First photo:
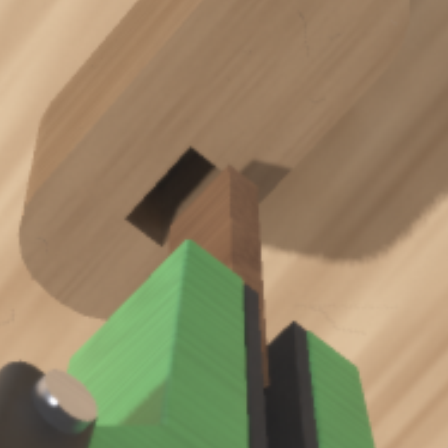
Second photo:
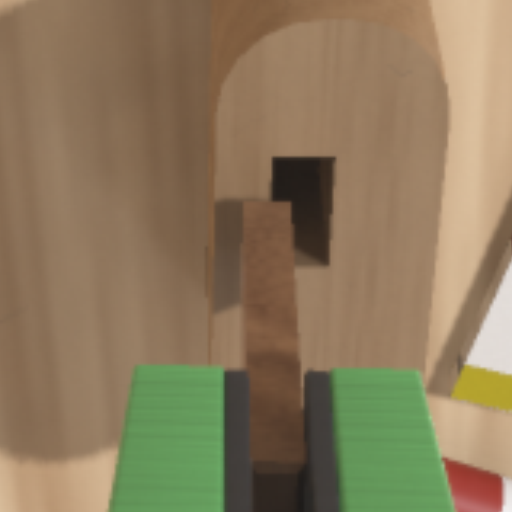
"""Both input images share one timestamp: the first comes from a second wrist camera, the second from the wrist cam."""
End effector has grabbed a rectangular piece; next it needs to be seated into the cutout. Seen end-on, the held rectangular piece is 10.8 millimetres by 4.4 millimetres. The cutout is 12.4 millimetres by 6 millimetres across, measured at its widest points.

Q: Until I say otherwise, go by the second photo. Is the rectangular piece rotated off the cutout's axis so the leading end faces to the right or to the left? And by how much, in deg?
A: right, 1 degree
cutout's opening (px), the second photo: (300, 213)
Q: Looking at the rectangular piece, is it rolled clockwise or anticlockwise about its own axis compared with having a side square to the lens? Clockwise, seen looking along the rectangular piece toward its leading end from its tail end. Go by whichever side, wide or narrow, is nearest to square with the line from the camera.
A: clockwise
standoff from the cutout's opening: 2 mm
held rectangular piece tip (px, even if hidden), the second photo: (265, 248)
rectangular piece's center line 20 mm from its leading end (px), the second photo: (269, 358)
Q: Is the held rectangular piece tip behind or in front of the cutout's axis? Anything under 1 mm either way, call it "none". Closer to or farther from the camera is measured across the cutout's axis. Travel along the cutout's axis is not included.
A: behind
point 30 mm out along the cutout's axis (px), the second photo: (316, 399)
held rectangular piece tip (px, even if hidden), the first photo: (213, 203)
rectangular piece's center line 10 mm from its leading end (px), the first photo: (213, 242)
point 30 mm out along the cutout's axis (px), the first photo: (179, 308)
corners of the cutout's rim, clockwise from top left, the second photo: (272, 156), (335, 156), (328, 267), (267, 267)
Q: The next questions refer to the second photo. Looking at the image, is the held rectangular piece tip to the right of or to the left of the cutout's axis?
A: left
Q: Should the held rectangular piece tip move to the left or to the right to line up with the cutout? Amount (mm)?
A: right, 4 mm
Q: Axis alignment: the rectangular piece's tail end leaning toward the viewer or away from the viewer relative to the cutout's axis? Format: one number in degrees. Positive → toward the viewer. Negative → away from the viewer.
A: 4
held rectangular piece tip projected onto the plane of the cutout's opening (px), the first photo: (212, 197)
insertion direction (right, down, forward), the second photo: [-0.02, -0.64, 0.77]
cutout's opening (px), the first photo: (176, 197)
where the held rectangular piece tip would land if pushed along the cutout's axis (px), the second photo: (264, 238)
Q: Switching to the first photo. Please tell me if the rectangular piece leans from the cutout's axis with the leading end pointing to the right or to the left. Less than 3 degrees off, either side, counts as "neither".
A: neither
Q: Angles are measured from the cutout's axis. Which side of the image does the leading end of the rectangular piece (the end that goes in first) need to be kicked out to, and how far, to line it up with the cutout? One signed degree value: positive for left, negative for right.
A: 2°
